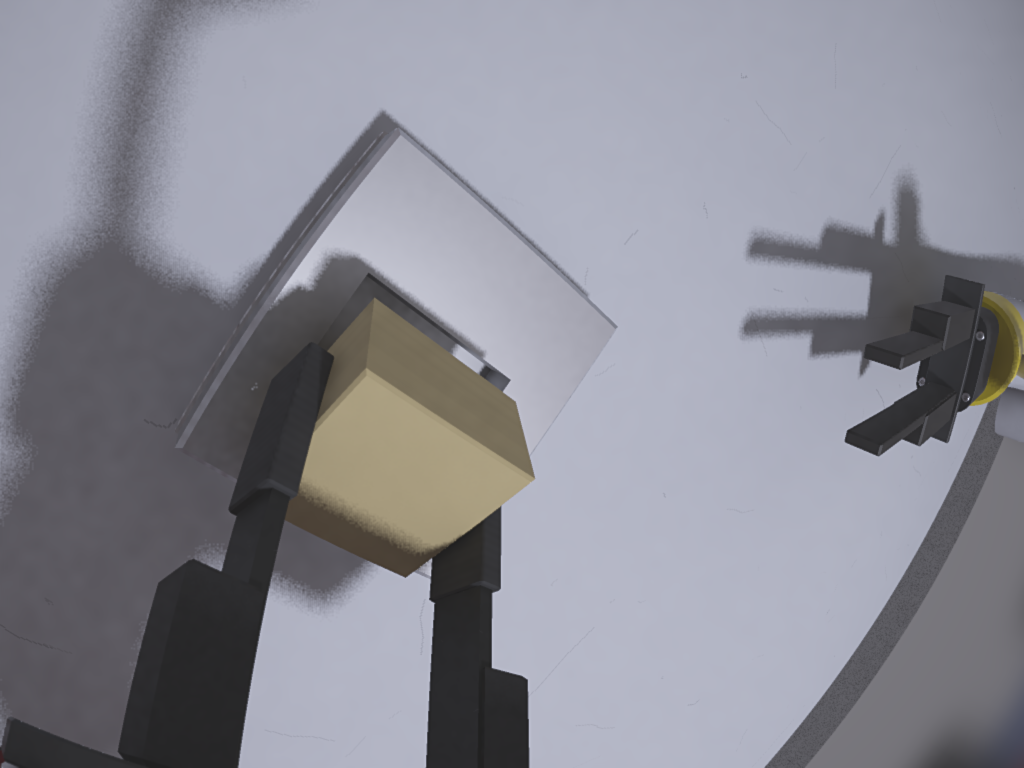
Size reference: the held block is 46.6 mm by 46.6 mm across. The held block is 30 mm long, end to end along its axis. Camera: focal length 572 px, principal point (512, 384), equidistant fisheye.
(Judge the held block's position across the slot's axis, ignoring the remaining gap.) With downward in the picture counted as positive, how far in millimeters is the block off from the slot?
-3.1 mm

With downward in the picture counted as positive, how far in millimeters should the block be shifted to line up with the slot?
+3.1 mm

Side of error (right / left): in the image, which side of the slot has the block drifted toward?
Left

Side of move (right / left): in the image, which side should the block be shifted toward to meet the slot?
Right

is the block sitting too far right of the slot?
no

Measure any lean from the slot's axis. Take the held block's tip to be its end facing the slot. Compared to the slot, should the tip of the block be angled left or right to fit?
Left.

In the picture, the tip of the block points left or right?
right

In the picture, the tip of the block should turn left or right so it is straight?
left

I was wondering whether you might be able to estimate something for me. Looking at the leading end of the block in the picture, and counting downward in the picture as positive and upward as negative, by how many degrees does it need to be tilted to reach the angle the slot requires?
+19.8°

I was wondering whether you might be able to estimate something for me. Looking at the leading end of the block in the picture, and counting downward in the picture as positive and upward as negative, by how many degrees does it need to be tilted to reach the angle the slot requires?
+19.8°

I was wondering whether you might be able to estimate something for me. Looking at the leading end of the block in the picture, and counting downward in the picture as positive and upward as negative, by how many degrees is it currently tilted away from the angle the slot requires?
-19.8°
